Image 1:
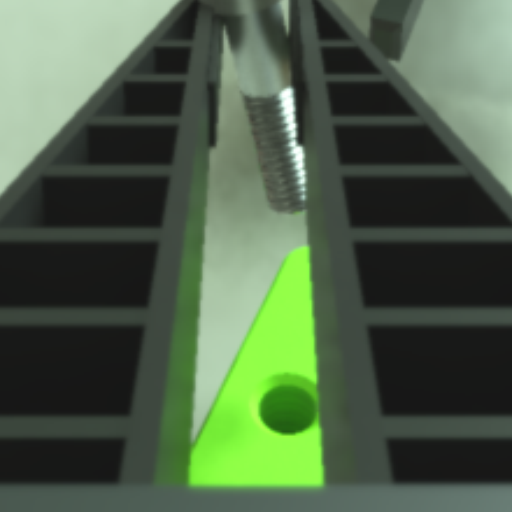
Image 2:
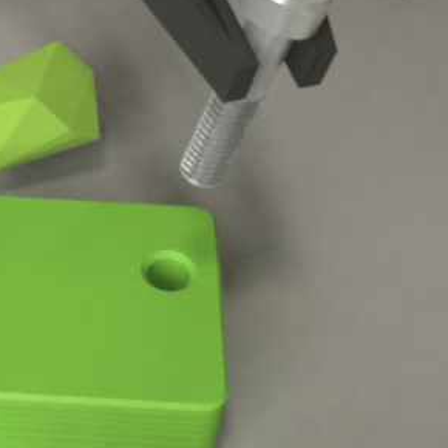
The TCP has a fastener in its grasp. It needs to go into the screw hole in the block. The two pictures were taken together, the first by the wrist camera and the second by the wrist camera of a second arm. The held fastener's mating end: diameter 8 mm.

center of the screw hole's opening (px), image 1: (287, 404)
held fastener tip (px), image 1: (294, 198)
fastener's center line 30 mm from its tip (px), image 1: (252, 16)
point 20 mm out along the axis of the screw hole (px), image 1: (289, 316)
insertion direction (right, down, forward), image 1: [0.00, 0.81, 0.58]
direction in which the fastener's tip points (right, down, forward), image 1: [0.20, 0.86, 0.47]
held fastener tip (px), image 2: (200, 172)
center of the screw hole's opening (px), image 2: (168, 270)
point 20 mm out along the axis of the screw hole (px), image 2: (177, 200)
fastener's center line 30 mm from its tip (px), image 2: (267, 33)
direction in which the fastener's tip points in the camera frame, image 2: [-0.25, 0.67, 0.70]
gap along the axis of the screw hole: 34.7 mm
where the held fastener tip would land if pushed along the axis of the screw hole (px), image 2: (181, 301)
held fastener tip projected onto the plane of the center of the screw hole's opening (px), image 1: (290, 358)

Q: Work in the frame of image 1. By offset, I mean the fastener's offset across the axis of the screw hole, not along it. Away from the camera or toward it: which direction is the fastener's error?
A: Away from the camera.

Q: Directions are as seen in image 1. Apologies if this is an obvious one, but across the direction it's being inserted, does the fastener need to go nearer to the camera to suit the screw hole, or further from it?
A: nearer

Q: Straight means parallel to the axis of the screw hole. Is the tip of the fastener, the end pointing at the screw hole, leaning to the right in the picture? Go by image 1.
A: Yes

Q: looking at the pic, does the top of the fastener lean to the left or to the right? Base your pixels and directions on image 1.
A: left

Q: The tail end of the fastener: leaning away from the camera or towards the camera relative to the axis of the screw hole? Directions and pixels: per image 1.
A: away

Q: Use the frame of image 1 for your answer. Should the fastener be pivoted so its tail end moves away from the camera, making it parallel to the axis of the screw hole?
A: no

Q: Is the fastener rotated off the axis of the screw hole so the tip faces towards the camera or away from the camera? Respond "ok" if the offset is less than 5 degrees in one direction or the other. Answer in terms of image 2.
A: ok

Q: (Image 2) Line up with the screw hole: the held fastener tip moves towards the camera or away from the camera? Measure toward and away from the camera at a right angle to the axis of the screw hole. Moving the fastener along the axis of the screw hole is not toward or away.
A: away

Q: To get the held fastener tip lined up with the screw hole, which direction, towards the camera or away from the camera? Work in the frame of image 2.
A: away
